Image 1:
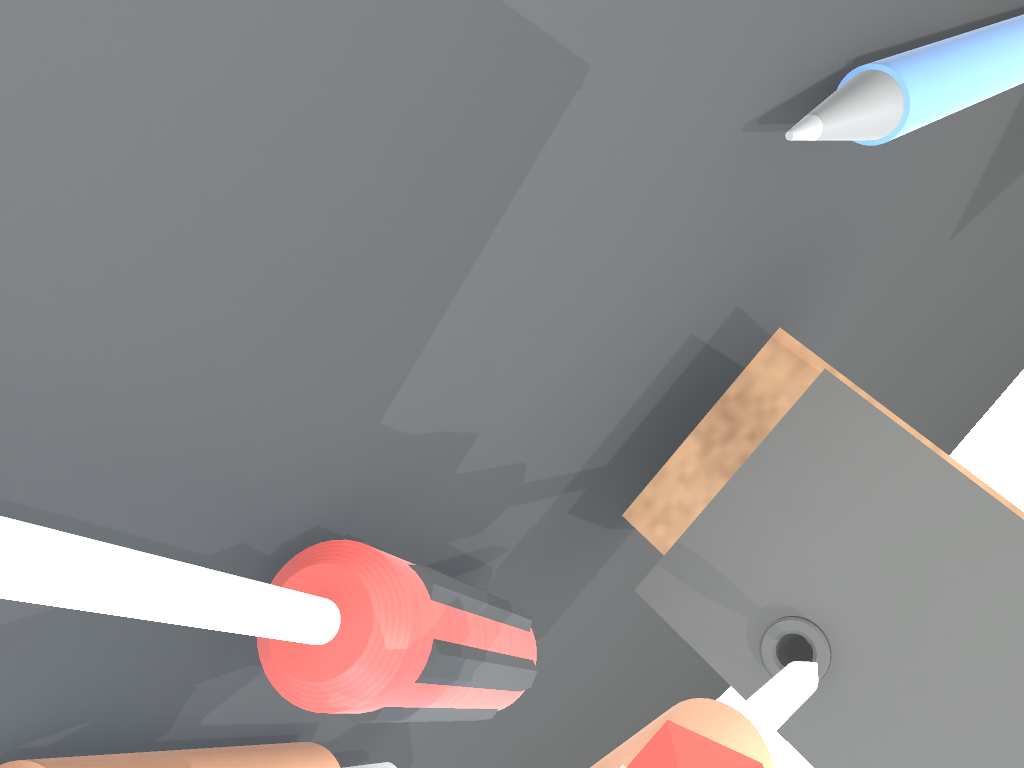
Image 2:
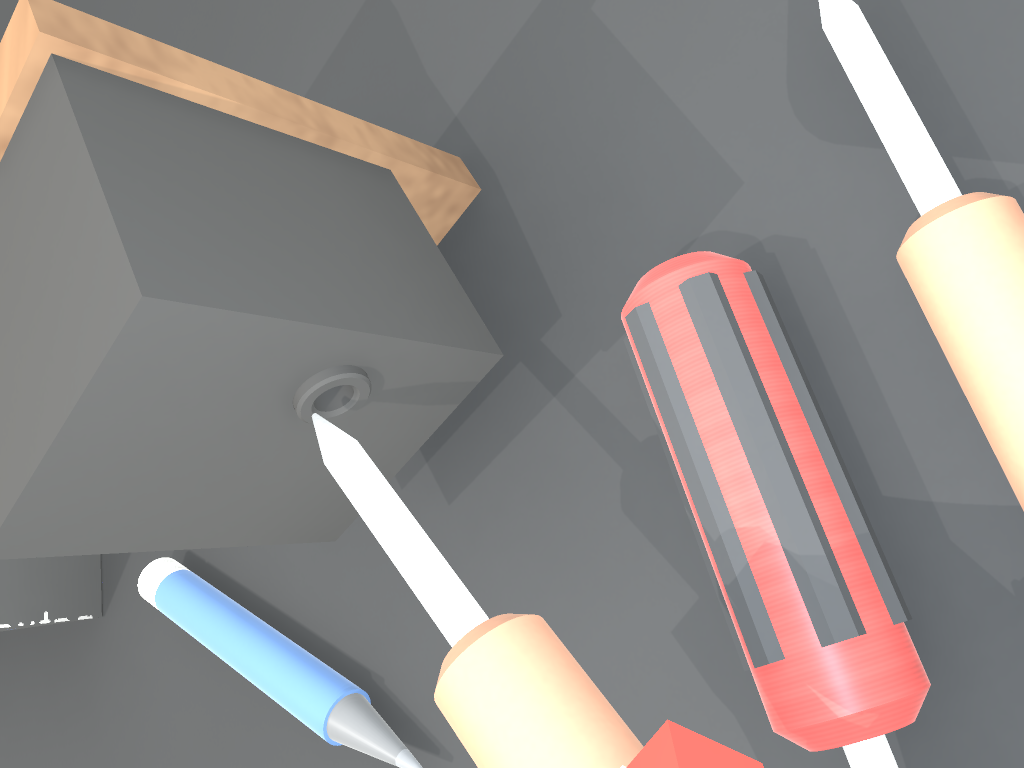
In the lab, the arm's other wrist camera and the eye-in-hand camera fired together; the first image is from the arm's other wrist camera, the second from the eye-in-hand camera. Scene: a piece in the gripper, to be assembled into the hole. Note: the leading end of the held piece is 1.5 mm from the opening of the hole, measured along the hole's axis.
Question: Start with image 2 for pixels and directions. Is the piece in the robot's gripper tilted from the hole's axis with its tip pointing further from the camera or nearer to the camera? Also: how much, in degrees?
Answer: Further, 7°

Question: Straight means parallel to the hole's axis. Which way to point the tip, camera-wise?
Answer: Toward the camera.

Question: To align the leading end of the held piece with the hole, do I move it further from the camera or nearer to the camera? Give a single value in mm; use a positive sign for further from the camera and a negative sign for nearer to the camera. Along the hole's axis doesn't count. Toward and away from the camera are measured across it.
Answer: 1.5
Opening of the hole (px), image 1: x=793, y=652
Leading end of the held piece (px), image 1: x=815, y=664
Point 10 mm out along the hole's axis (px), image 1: x=780, y=662
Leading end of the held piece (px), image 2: x=314, y=415
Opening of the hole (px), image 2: x=335, y=401
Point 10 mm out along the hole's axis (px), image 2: x=366, y=465
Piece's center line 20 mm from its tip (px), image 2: x=396, y=530
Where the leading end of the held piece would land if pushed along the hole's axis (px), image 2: x=310, y=406
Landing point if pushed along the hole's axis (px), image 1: x=817, y=663
